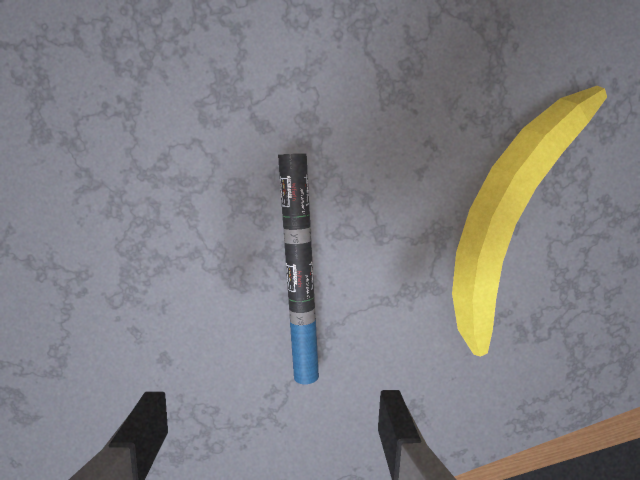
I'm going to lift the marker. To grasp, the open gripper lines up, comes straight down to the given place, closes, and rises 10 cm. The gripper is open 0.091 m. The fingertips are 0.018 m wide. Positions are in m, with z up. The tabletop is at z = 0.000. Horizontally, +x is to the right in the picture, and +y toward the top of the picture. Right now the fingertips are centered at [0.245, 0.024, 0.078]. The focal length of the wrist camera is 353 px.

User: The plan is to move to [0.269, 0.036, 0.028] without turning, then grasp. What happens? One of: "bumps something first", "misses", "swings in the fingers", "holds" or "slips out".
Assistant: misses

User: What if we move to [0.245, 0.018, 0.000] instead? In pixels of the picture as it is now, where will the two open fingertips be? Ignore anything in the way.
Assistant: [213, 336] and [353, 336]

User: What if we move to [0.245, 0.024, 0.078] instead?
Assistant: [166, 412] and [378, 410]

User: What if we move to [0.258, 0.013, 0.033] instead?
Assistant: [222, 372] and [383, 371]

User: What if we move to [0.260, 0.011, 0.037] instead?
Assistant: [223, 381] and [387, 380]
